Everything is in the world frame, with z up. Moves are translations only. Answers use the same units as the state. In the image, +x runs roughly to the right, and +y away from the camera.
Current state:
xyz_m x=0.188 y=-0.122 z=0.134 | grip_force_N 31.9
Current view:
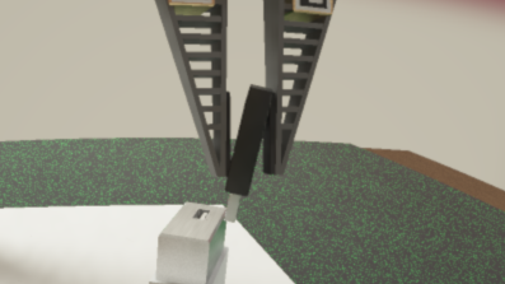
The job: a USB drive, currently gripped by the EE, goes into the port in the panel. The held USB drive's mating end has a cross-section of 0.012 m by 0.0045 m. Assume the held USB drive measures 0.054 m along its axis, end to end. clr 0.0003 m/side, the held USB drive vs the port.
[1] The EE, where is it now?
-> x=0.188 y=-0.122 z=0.134
